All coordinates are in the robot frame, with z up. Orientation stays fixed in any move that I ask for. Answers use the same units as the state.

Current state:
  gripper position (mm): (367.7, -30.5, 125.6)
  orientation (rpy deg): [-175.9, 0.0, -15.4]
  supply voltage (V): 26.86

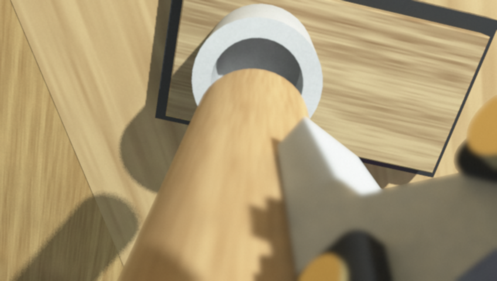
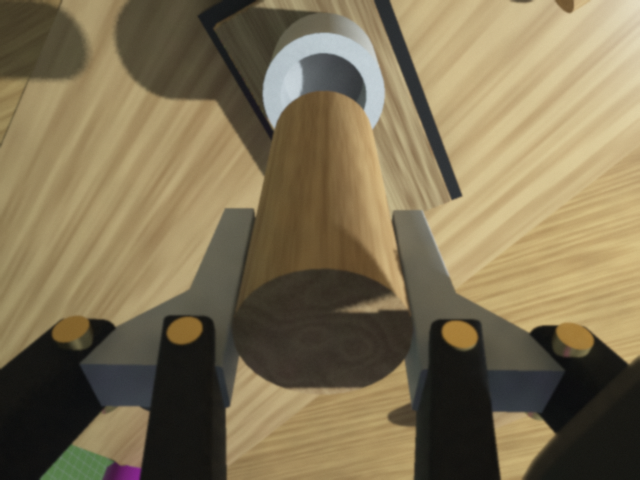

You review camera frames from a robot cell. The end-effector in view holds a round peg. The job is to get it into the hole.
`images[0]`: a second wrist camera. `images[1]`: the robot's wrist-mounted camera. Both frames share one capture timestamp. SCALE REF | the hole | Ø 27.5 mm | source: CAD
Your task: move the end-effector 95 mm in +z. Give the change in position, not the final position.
(0.0, 0.0, 95.0)
